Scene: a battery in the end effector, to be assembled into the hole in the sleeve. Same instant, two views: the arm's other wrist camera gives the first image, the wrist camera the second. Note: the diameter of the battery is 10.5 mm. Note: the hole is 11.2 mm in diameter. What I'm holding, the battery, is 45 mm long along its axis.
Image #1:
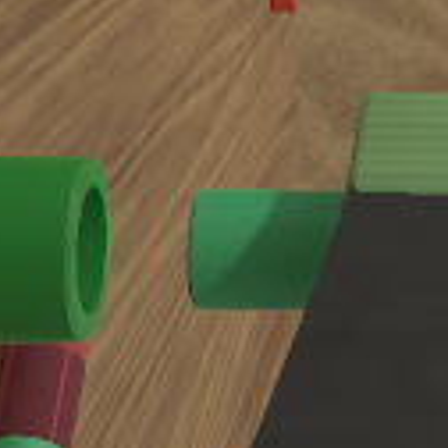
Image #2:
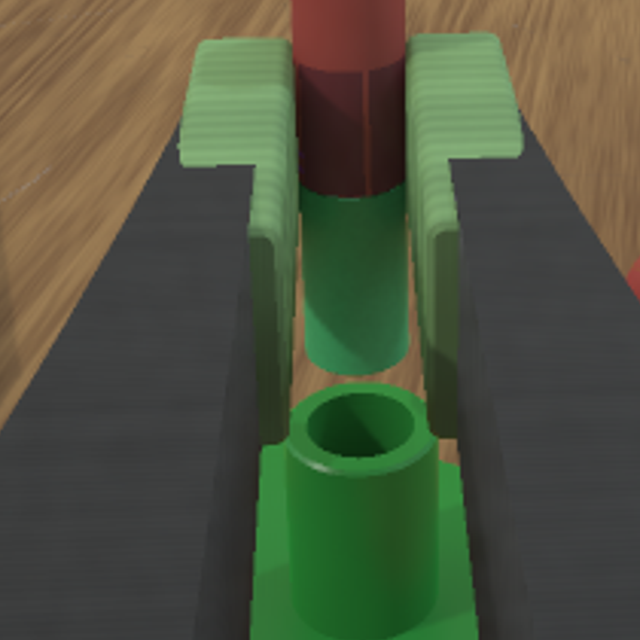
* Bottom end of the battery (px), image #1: [196, 249]
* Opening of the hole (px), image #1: [91, 249]
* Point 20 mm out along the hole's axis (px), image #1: [320, 251]
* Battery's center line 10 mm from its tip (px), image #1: [310, 249]
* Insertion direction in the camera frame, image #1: [-1.00, -0.01, -0.02]
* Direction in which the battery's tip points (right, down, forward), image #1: [-1.00, -0.01, -0.03]
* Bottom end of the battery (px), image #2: [357, 349]
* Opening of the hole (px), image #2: [360, 424]
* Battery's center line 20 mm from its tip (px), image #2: [352, 171]
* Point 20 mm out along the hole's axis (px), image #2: [356, 254]
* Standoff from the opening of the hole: 9.1 mm
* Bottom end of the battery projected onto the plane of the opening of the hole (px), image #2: [359, 424]
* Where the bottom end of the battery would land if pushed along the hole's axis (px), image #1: [91, 248]
